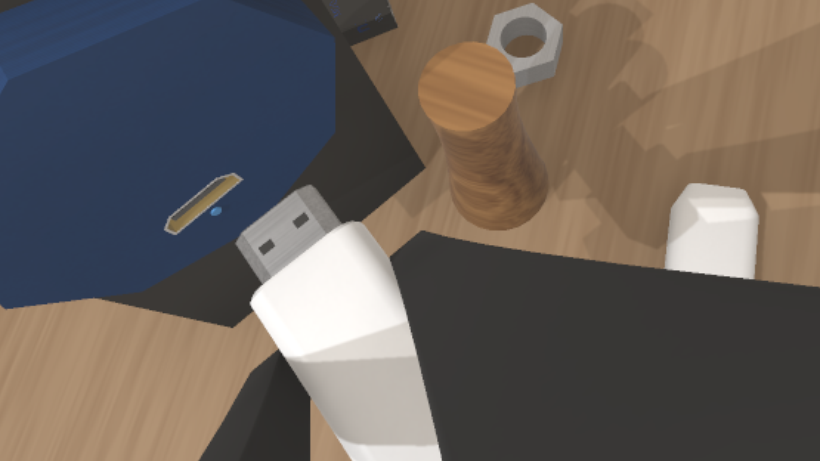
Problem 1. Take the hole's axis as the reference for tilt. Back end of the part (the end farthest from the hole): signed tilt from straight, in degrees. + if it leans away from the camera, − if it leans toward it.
6°
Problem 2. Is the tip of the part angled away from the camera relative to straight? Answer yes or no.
no
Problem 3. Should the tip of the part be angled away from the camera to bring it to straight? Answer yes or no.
yes
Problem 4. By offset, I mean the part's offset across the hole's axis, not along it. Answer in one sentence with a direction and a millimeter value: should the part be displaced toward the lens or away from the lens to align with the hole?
It should be displaced 12.8 mm away from the lens.
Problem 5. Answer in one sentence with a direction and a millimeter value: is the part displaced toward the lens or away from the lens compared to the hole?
It is displaced 12.8 mm toward the lens.
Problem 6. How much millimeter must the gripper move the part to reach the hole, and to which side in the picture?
8.2 mm to the left
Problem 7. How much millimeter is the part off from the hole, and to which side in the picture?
8.2 mm to the right
